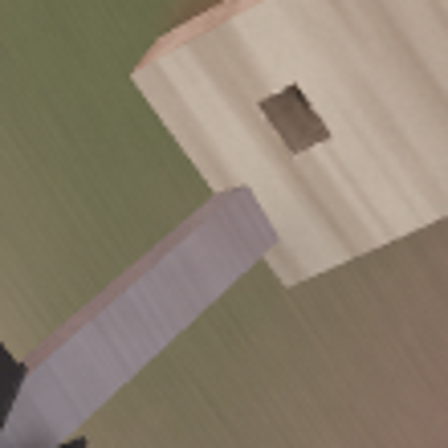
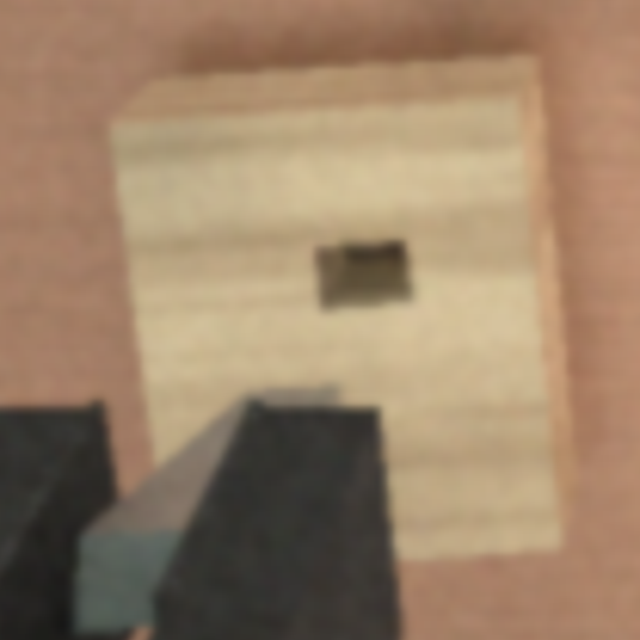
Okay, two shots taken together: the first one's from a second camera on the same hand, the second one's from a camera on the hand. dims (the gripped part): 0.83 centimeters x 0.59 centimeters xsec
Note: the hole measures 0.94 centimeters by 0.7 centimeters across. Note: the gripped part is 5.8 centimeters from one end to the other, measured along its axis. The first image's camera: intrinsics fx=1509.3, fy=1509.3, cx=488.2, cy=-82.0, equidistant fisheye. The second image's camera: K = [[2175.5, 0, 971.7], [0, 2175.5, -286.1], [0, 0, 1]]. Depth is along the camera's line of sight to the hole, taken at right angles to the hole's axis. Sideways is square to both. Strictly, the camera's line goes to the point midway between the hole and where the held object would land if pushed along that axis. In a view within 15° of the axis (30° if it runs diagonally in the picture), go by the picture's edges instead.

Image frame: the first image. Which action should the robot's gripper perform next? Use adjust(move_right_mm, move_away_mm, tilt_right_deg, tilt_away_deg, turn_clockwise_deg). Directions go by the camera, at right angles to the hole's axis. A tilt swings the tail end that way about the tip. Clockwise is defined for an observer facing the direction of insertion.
adjust(-0.6, 1.0, 15, -13, -3)
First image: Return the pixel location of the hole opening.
(293, 121)
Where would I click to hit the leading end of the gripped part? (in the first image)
(248, 215)
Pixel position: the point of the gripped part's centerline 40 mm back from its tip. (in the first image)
(41, 400)
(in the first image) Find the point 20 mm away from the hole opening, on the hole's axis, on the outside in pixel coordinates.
(255, 193)
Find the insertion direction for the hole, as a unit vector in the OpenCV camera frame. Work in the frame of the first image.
[0.14, -0.35, 0.93]
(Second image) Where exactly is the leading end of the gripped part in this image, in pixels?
(294, 421)
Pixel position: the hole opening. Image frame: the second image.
(362, 277)
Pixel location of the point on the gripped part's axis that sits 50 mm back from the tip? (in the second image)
(173, 550)
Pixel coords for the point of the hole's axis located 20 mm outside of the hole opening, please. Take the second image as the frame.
(312, 373)
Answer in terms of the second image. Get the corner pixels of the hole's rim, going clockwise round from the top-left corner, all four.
(311, 248), (405, 242), (412, 306), (319, 312)
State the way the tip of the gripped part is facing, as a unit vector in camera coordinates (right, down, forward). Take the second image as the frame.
[-0.14, 0.14, 0.98]
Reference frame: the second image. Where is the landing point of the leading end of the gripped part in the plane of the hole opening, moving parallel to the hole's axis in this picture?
(363, 288)
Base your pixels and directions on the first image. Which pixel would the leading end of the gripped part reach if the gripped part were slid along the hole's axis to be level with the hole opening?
(300, 118)
